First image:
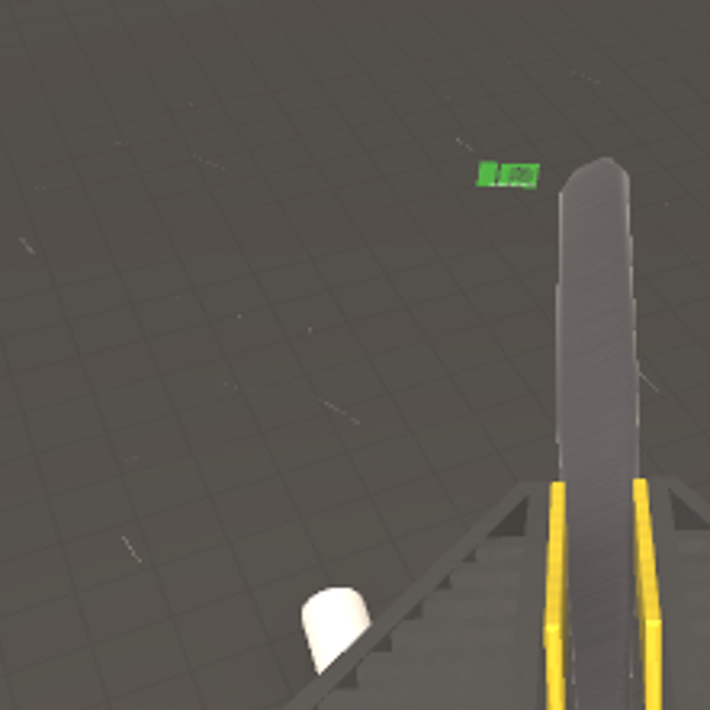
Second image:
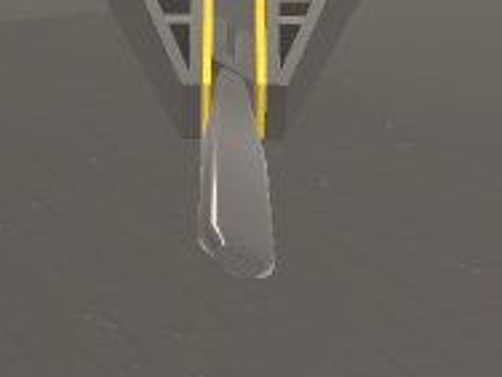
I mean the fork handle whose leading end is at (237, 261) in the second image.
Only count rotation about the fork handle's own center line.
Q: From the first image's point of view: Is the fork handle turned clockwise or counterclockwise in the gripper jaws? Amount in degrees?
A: counterclockwise, 29°
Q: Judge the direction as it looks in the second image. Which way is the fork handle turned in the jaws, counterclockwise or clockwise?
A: clockwise
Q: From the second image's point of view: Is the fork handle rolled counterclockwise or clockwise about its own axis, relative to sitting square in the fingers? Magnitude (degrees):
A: clockwise, 29°
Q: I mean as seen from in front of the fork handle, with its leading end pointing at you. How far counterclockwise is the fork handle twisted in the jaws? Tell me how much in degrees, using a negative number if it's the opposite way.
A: -29
